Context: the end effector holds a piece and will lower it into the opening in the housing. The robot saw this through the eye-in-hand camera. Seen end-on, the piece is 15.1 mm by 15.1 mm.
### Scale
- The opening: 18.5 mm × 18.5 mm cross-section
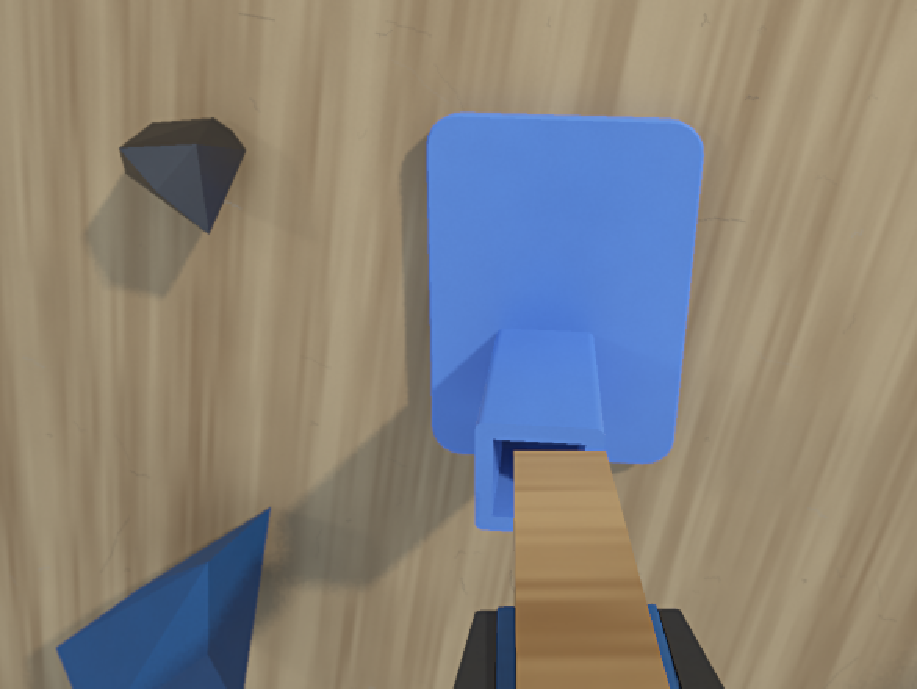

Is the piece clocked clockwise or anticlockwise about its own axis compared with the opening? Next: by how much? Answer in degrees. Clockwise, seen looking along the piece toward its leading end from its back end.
anticlockwise, 1 degree
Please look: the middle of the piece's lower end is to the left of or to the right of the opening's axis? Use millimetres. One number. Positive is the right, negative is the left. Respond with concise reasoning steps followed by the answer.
Leading end at (558, 488), opening at (537, 481)
Gap along the axis ≈ 17.6 mm
Pushed straight in, it lands at (559, 425)
Its miss has a component of 19.4 px to the right
Scale that way ≈ 5.01 px/mm
Offset = 19.4 / 5.01 = 3.9 mm
=> 3.9
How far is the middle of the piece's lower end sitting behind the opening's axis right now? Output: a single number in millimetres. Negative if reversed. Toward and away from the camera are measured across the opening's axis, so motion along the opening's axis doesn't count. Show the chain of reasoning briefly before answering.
Leading end at (558, 488), opening at (537, 481)
Gap along the axis ≈ 17.6 mm
Pushed straight in, it lands at (559, 425)
Its miss has a component of 56.7 px toward the viewer
Scale that way ≈ 4.29 px/mm
Offset = 56.7 / 4.29 = 13.2 mm
=> -13.2
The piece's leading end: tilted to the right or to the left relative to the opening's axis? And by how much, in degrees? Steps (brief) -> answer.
Leading end at (558, 488)
30 mm back along its center line: (578, 650)
If it were straight, that would be at (557, 663)
The difference has a component of 20.5 px to the right
At about 8.4 px/mm, that's 20.5 / 8.4 = 2.4 mm
Its back end leans asin(2.4 / 30) = 5° that way, so its leading end points to the left
=> left, 5 degrees
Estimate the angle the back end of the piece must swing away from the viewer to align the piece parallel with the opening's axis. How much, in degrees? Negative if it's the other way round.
4
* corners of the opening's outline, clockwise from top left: (492, 439), (585, 444), (581, 521), (492, 516)
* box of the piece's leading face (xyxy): [518, 452, 599, 523]
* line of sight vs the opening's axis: 39 degrees
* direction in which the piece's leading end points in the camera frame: [-0.03, -0.20, 0.98]
